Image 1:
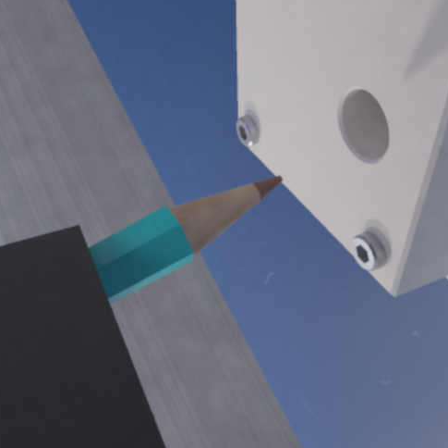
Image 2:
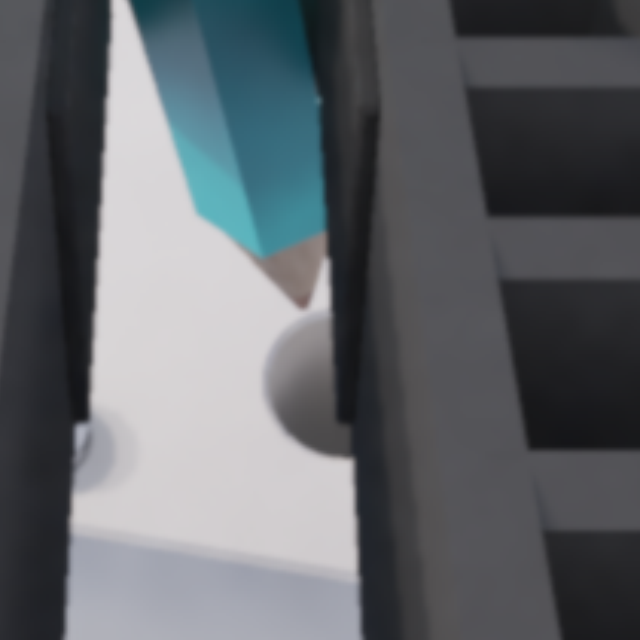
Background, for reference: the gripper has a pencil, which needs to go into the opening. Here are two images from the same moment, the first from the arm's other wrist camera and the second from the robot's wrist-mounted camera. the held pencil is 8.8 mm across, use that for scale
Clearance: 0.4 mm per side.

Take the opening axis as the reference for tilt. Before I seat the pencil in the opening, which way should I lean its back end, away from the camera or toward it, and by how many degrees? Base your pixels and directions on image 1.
Toward the camera, by 4 degrees.

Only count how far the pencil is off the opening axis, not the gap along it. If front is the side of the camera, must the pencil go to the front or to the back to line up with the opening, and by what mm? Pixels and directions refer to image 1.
To the front, 1.9 mm.

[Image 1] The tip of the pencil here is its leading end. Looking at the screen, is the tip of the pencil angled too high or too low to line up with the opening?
Too high

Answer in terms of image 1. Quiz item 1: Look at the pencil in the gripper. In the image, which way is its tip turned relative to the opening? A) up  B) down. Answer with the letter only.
A

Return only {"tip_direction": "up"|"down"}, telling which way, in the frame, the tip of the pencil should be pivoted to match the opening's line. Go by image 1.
{"tip_direction": "down"}

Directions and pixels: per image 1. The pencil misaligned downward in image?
Yes
